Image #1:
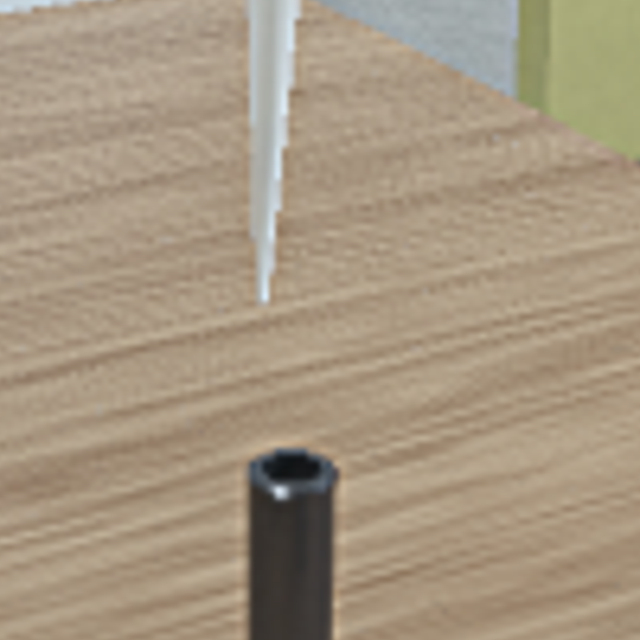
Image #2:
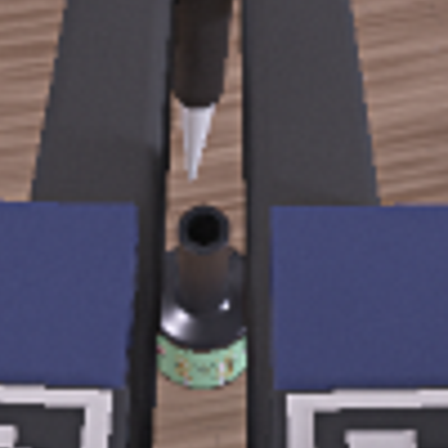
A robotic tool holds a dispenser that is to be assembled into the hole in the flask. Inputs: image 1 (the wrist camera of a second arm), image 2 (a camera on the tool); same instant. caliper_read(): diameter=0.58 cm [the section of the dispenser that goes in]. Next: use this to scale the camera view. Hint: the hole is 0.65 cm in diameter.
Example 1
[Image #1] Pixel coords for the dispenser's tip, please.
(261, 301)
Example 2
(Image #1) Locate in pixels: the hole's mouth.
(291, 468)
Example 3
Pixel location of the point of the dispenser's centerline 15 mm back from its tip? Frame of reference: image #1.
(266, 164)
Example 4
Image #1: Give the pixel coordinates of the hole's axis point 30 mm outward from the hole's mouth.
(294, 201)
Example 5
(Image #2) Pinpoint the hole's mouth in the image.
(203, 229)
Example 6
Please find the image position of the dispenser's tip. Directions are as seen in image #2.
(191, 177)
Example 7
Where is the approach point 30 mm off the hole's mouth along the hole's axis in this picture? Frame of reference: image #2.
(204, 172)
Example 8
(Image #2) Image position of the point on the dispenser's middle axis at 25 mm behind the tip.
(195, 126)
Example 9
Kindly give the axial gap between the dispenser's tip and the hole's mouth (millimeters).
18.0
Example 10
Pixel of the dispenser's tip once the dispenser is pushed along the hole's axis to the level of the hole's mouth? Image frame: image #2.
(191, 210)
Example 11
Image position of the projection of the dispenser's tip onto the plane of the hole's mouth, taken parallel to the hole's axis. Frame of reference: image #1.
(261, 456)
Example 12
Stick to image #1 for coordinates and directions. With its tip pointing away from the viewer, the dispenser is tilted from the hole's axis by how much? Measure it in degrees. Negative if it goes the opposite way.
1
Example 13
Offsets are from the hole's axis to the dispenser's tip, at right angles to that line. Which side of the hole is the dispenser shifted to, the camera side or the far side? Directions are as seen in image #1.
The far side, 2.6 mm.
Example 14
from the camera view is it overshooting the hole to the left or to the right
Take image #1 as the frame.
to the left
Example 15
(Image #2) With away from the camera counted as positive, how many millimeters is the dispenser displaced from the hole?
3.6 mm
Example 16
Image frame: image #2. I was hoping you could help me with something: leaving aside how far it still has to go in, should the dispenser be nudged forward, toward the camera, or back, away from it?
forward
